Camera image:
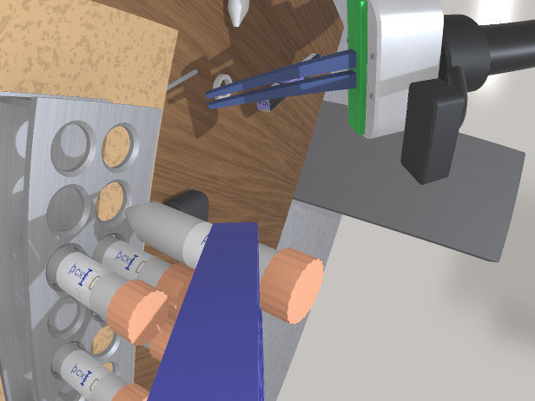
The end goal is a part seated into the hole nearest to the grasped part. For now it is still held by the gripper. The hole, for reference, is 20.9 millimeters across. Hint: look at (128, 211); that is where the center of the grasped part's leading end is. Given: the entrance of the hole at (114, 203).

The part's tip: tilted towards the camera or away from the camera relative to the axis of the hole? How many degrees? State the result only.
7.1 degrees away

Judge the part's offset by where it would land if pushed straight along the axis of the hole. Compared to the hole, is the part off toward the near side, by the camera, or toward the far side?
Toward the far side, 1 mm.

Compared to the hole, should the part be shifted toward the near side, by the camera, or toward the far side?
Toward the near side, 1 mm.
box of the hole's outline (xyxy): [98, 183, 129, 223]
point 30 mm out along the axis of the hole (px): (158, 221)
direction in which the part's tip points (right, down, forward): [-0.79, -0.29, 0.54]

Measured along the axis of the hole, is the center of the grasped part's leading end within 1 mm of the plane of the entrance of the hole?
no
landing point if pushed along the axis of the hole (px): (115, 206)
